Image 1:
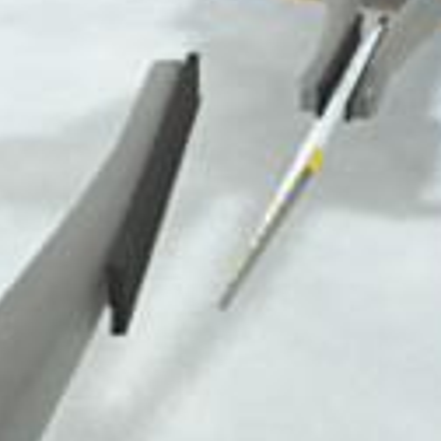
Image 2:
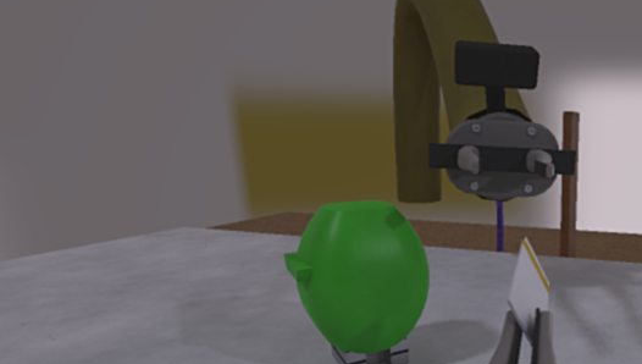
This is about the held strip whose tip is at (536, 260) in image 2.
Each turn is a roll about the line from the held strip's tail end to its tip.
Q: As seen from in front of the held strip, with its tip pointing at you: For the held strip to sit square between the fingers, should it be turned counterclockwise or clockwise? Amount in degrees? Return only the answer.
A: Counterclockwise, 27 degrees

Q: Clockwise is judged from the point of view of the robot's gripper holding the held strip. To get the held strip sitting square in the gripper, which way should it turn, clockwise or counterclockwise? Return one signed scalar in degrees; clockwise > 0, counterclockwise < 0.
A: 27

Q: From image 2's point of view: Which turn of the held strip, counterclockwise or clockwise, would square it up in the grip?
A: Clockwise
